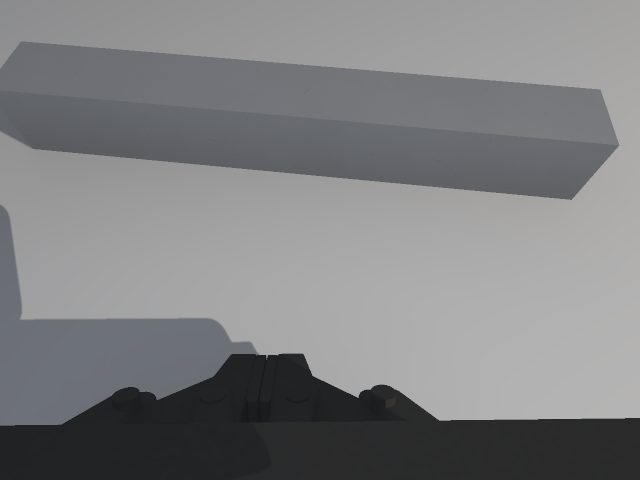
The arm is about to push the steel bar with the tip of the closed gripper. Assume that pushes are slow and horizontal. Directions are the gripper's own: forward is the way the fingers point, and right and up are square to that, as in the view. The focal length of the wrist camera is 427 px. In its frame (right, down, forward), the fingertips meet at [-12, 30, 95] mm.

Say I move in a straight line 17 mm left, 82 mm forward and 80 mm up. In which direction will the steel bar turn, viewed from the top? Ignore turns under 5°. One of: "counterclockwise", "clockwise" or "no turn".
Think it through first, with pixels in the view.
The push goes from [267, 376] to [236, 50].
In the view, it goes mostly up.
The center of mass is at [298, 121].
The push's line passes left of the center of mass.
Pushing up, left of the center of mass, turns it clockwise.
Answer: clockwise

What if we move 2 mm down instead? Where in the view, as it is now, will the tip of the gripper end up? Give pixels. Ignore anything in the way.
[268, 383]

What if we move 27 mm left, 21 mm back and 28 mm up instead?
[80, 294]
